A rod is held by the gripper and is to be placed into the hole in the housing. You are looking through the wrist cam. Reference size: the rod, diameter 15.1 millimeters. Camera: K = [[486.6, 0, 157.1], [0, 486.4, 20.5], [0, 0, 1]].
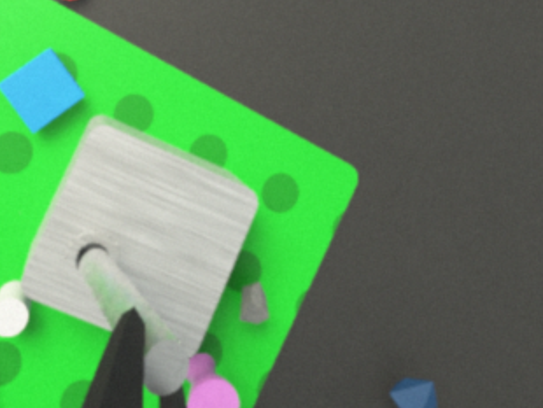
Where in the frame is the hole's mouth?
(92, 260)

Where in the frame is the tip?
(95, 265)

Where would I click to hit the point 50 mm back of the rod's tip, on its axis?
(125, 310)

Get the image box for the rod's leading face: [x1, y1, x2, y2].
[79, 248, 110, 282]

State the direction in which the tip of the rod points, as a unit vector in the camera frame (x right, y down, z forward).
[-0.35, 0.13, 0.93]

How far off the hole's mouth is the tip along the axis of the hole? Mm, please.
7 mm

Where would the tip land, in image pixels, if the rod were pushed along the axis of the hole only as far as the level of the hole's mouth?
(94, 258)

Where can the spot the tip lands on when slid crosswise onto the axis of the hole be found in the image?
(92, 266)

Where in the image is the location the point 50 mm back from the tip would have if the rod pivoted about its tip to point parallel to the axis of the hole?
(97, 324)

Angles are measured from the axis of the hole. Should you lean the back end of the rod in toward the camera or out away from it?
away

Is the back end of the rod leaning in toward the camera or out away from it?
toward

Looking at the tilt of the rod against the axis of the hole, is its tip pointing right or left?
Left

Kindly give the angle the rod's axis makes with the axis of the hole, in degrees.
13 deg
